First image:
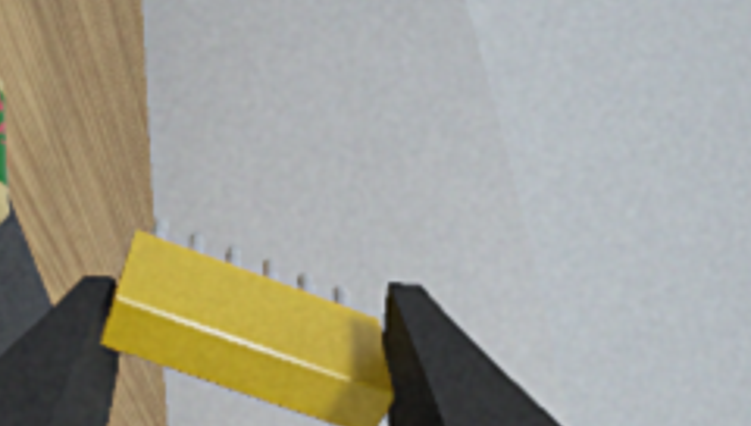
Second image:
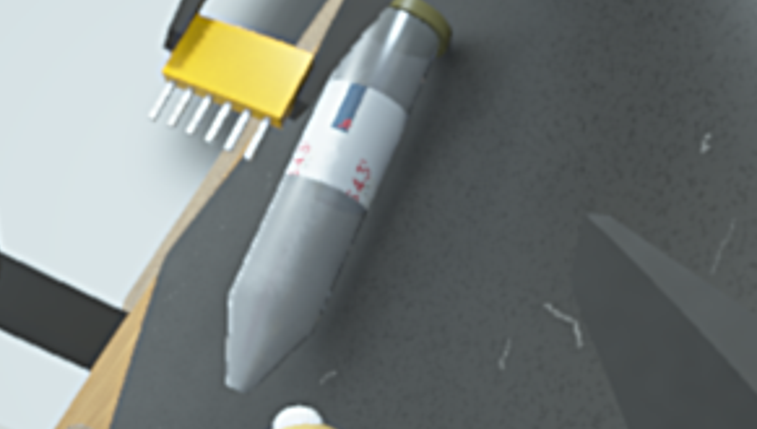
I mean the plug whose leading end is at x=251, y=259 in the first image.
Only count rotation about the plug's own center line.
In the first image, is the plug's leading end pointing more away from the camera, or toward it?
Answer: away

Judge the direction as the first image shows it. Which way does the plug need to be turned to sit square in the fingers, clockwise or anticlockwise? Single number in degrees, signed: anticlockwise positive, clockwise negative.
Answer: 21

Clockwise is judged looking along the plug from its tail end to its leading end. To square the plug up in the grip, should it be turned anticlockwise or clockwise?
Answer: anticlockwise
